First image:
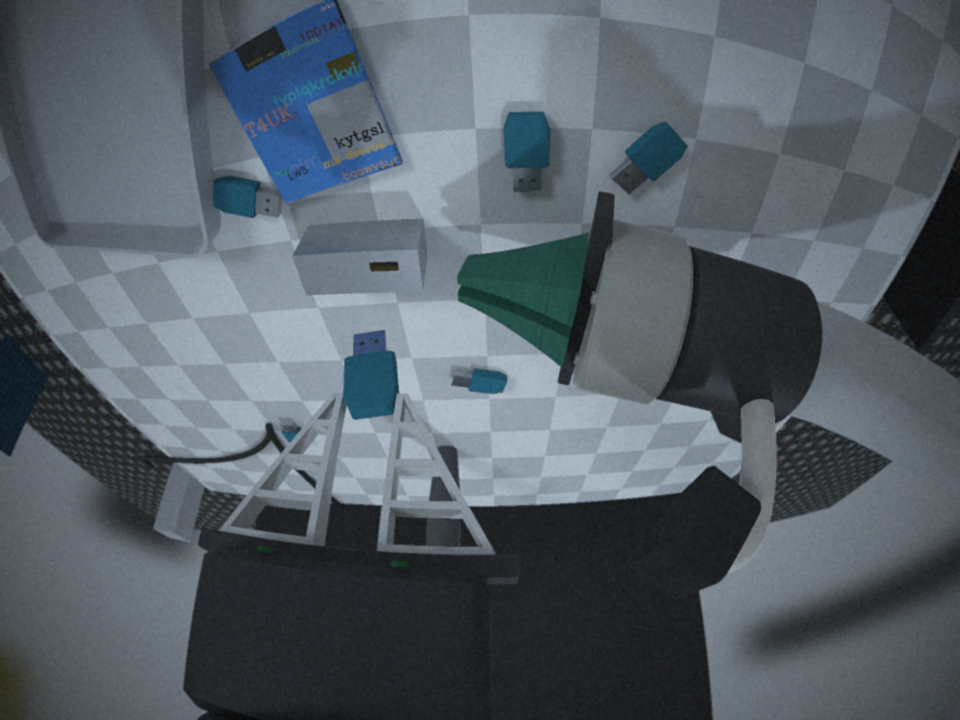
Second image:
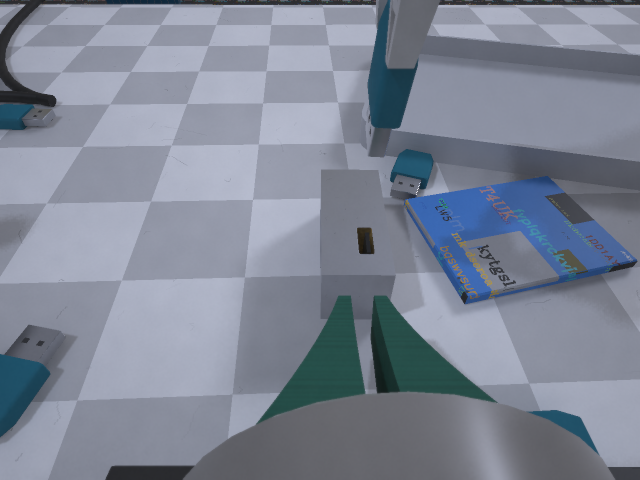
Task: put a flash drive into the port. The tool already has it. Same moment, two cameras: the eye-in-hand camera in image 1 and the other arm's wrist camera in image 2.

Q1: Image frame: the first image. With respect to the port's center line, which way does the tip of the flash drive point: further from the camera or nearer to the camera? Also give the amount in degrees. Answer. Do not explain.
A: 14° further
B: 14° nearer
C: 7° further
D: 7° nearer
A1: C
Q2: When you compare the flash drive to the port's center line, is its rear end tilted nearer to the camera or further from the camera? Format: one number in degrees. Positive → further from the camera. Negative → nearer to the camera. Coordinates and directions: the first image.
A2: -7
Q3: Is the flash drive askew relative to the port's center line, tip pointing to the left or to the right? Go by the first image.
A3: left
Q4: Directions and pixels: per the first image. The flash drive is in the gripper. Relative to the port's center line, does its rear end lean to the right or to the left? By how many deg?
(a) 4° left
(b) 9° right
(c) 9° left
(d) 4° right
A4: b
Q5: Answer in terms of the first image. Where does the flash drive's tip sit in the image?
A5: [370, 335]
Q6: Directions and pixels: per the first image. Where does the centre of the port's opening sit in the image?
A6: [384, 266]
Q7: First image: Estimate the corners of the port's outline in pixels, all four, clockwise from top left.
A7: [368, 262], [397, 261], [399, 270], [370, 271]
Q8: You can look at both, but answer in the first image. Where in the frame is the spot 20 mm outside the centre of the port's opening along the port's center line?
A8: [376, 298]
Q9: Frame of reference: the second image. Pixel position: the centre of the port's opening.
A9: [365, 240]
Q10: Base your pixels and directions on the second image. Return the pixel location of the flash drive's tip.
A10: [374, 141]
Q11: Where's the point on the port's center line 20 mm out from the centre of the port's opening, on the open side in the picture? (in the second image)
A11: [371, 194]
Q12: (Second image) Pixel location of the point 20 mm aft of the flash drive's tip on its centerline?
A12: [389, 77]
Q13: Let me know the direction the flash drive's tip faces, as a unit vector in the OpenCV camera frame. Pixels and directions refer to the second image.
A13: [-0.07, 0.56, 0.83]
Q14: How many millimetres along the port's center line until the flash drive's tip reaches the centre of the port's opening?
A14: 39.1 mm
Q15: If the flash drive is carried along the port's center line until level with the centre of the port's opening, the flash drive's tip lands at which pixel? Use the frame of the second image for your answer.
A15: [362, 242]
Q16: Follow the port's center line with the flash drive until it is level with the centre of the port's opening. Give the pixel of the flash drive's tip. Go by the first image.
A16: [386, 268]
